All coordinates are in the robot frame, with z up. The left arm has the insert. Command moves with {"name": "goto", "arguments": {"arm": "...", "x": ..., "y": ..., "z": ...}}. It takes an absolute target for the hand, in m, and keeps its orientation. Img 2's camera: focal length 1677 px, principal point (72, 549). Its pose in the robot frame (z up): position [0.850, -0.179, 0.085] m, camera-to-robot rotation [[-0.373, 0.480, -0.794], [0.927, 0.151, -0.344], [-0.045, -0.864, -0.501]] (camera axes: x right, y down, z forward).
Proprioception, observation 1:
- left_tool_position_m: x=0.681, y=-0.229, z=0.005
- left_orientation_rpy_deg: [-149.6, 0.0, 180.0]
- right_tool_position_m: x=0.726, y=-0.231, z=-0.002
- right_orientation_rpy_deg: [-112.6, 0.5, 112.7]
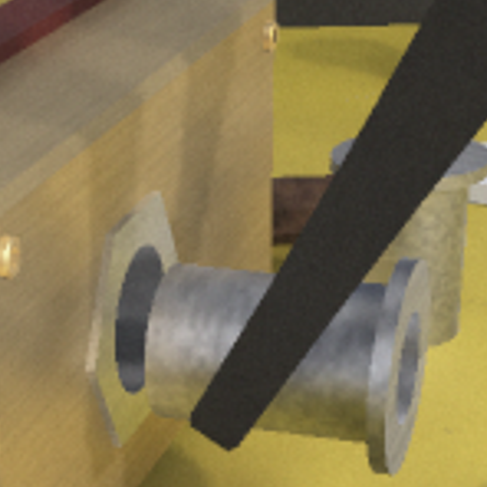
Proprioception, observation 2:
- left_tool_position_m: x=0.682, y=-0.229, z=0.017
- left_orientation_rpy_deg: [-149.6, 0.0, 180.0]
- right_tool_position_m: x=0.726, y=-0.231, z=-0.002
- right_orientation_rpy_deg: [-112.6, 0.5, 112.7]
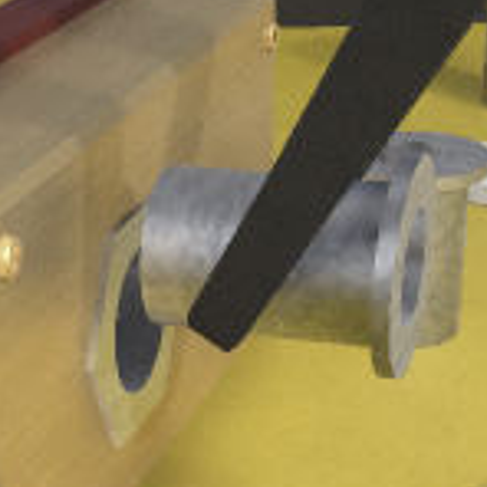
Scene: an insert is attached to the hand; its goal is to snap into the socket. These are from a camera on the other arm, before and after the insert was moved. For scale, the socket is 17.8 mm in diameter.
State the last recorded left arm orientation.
[-149.6, 0.0, 180.0]
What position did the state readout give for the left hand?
x=0.682, y=-0.229, z=0.017
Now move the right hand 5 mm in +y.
{"name": "goto", "arguments": {"arm": "right", "x": 0.726, "y": -0.226, "z": -0.002}}
